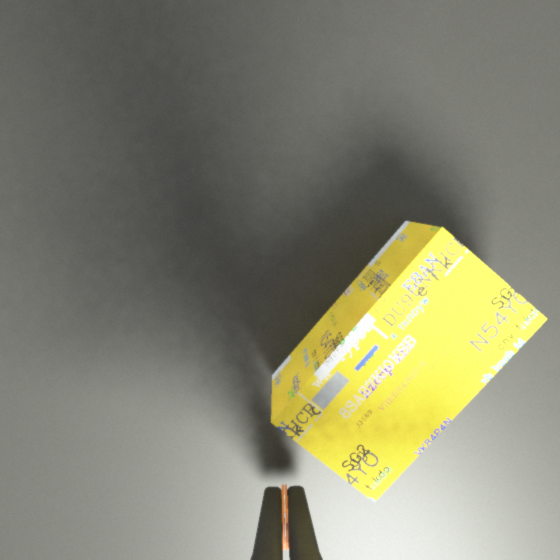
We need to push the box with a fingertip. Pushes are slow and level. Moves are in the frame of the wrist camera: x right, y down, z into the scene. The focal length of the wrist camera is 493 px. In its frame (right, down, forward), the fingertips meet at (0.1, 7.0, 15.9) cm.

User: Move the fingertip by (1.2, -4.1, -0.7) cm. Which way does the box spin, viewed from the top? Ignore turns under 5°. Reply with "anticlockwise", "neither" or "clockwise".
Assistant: clockwise

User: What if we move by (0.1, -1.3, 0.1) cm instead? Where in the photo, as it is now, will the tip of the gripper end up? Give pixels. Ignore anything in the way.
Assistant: (287, 455)
